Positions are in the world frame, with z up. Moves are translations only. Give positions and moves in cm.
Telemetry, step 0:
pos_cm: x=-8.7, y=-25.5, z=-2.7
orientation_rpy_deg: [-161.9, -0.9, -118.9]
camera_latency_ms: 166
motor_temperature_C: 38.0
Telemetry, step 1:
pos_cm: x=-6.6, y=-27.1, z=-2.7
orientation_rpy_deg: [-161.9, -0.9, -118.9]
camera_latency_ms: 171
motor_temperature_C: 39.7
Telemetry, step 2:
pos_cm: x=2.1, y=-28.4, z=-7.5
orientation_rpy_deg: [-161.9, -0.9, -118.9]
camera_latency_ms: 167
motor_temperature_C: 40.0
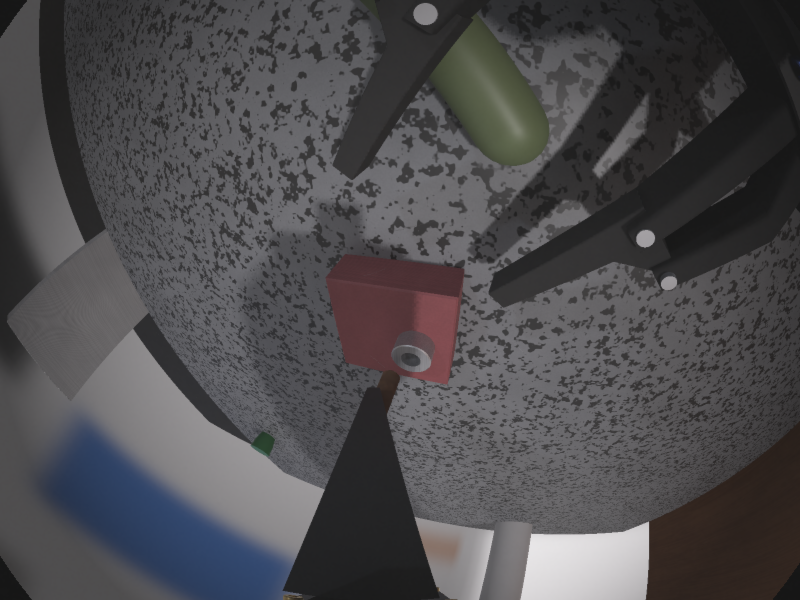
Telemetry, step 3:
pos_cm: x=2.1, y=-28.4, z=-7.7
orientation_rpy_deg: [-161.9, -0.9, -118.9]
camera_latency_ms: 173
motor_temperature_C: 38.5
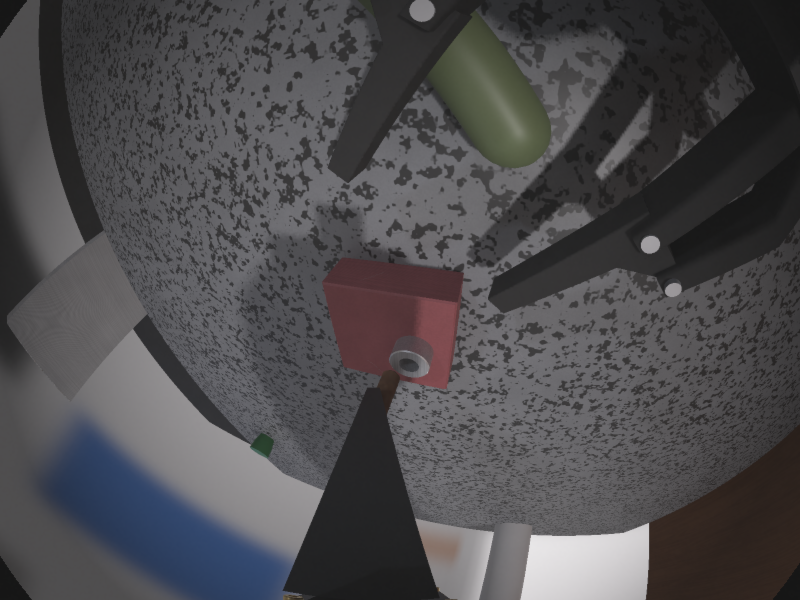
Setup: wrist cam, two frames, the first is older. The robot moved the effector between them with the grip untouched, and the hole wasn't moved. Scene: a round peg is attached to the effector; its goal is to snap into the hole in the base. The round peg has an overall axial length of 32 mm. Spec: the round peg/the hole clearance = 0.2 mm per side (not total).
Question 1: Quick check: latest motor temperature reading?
38.5 C
